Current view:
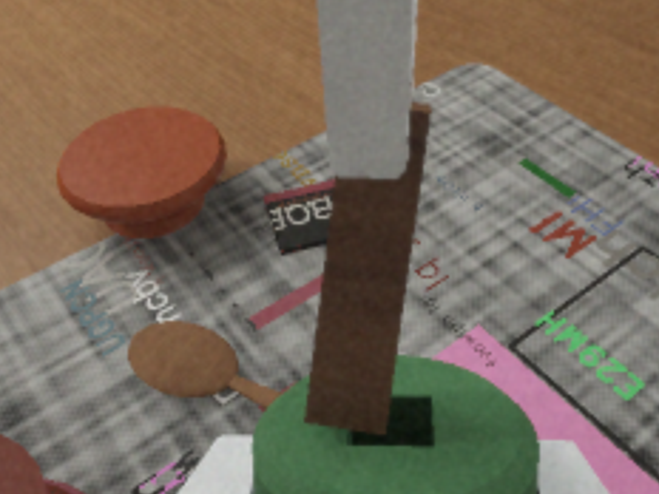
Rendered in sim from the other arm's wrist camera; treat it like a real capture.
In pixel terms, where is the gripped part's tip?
(348, 410)
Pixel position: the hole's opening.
(391, 419)
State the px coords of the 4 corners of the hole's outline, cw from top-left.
(351, 395), (432, 396), (435, 446), (346, 445)
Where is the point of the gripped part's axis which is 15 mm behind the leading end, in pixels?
(364, 293)
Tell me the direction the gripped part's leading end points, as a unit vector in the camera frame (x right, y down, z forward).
[-0.13, 0.98, 0.14]
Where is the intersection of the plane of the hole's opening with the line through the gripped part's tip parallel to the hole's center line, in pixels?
(348, 419)
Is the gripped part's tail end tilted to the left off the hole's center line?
no
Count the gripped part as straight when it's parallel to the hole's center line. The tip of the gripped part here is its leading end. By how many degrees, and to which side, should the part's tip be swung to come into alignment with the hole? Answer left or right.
7 degrees, right
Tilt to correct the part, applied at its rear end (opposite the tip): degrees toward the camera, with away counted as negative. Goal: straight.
7°
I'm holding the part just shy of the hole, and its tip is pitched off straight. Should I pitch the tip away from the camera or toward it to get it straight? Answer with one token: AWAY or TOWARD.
AWAY
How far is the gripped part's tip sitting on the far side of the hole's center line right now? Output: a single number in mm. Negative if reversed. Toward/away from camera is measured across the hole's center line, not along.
0
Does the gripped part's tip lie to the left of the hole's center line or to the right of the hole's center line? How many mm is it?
5 mm left
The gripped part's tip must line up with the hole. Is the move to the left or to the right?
right
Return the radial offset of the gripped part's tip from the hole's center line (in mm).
5
